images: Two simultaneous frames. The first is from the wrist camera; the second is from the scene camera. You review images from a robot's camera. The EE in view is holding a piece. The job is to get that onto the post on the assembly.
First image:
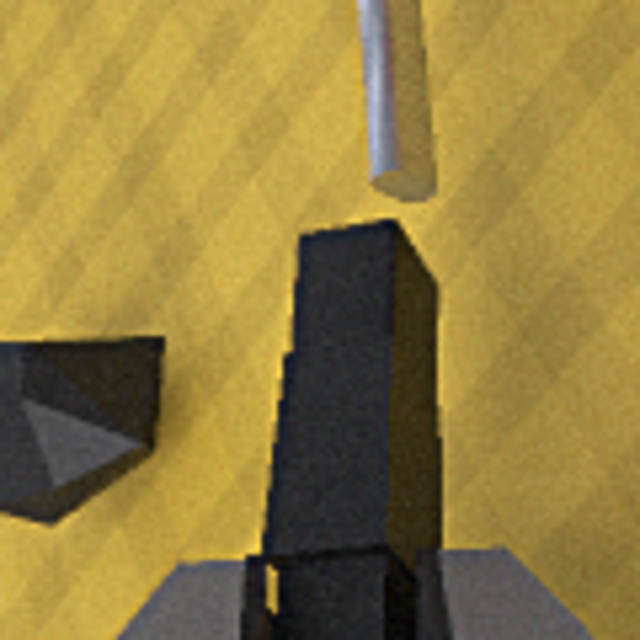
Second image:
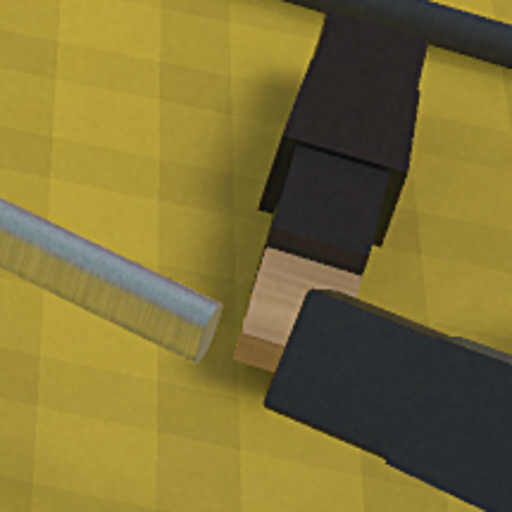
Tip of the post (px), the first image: (404, 187)
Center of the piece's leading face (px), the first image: (369, 259)
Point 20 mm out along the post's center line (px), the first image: (420, 375)
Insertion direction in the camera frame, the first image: [-0.02, -0.85, 0.53]
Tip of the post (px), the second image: (208, 334)
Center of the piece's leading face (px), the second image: (298, 347)
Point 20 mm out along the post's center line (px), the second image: (399, 427)
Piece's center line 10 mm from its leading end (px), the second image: (397, 388)
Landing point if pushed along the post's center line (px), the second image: (214, 306)
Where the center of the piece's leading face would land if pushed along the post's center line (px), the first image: (364, 178)

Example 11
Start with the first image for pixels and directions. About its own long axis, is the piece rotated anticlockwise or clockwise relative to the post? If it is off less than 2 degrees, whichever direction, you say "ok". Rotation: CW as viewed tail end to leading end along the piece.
Clockwise

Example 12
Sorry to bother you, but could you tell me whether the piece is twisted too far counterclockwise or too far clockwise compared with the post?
Clockwise

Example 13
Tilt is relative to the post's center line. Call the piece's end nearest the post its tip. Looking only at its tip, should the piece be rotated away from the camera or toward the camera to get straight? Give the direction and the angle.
Toward the camera, 2.2°

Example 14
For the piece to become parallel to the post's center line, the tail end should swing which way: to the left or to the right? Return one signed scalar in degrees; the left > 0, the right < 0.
-5.5

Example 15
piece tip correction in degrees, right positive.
-5.5

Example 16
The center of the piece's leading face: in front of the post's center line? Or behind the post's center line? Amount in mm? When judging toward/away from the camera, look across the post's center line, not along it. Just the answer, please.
2.0 mm in front

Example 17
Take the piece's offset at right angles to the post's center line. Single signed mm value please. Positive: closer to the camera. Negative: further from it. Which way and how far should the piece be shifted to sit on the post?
-2.0

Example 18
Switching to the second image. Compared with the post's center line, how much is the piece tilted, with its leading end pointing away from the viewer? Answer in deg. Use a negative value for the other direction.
5.1

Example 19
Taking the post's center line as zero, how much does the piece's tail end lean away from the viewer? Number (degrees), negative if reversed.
-5.1

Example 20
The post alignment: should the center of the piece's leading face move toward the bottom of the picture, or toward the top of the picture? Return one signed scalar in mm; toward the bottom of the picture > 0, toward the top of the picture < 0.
2.7

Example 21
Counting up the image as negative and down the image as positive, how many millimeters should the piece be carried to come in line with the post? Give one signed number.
+2.7 mm
